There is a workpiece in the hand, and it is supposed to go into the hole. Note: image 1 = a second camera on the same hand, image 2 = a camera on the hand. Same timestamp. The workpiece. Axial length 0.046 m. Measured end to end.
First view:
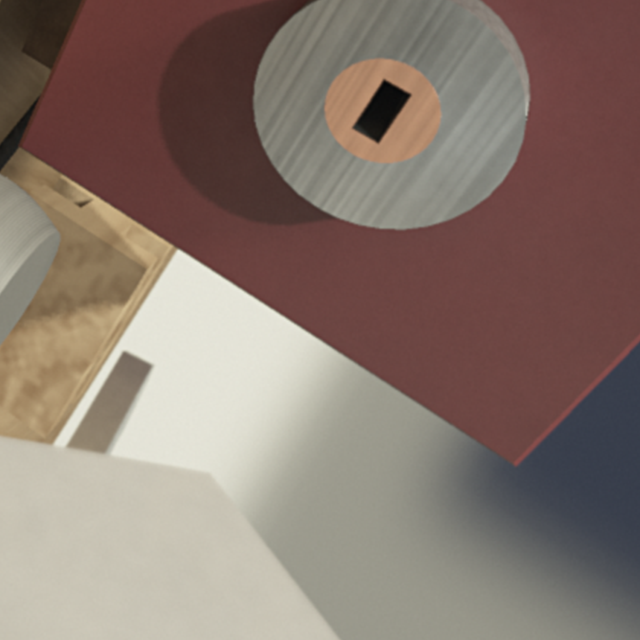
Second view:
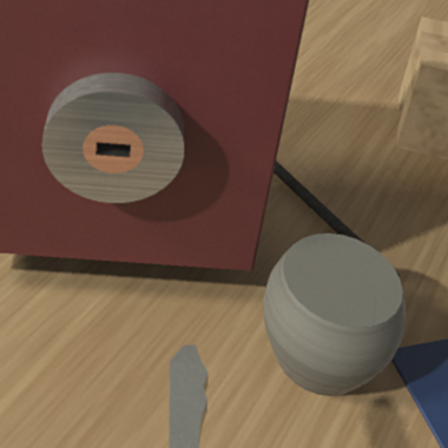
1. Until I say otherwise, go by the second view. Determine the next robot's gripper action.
Swing the workpiece's rear end 3.5° away from the camera, pivoting on its leading end. Turn it 6.7° clockwise, as seen from its rear end. Shift the workpiece 16 mm left and 7 mm toward the camera. Then push it straight in.
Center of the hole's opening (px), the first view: [381, 111]
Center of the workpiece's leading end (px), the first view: [137, 365]
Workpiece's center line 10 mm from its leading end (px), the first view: [98, 435]
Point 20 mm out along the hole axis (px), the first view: [345, 179]
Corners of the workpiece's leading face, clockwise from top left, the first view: [126, 350], [155, 364], [148, 380], [120, 365]
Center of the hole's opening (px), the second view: [113, 149]
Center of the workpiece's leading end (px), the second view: [189, 351]
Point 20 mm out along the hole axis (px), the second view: [105, 220]
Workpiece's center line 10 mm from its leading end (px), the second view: [190, 405]
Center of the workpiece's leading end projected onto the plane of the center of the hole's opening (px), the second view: [187, 180]
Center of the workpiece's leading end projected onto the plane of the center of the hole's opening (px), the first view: [262, 185]
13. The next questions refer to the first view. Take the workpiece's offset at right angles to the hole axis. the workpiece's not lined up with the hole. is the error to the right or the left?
to the left
